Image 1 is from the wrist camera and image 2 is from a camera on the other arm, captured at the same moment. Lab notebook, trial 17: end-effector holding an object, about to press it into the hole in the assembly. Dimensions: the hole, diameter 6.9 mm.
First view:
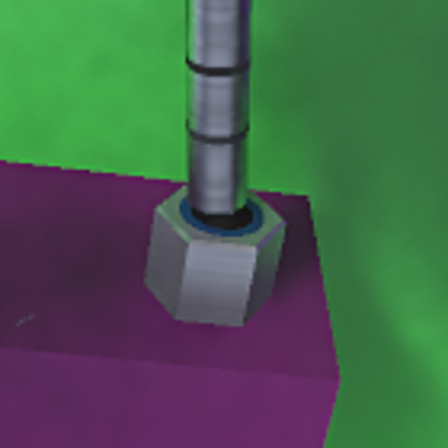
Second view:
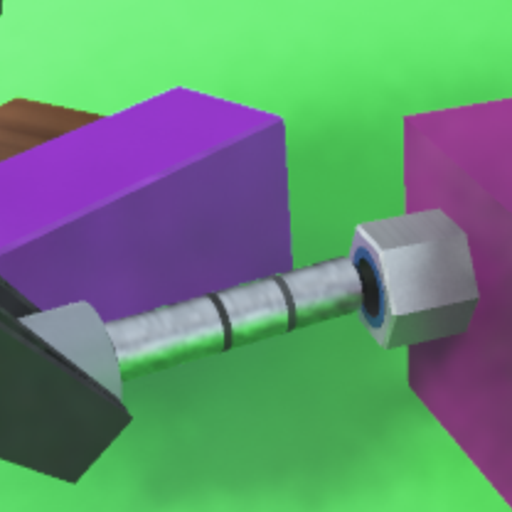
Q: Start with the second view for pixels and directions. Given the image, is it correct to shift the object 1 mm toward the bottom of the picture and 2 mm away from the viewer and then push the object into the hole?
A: Not yet. Swing the object's rear end 4.1° toward the top of the picture and 6.9° away from the viewer, pivoting on its tip. Then make that move, and slide it straight in.
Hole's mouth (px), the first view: (221, 212)
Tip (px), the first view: (216, 205)
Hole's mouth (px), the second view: (368, 287)
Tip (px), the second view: (355, 281)
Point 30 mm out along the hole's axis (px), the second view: (102, 344)
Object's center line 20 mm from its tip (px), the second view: (188, 330)
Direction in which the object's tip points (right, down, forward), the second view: [0.83, -0.28, 0.49]
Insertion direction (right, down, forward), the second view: [0.90, -0.22, 0.39]
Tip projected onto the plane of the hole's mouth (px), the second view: (371, 278)
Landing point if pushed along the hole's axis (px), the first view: (214, 219)
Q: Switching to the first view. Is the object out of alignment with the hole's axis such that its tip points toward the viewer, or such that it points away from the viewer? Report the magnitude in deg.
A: 0.8° away
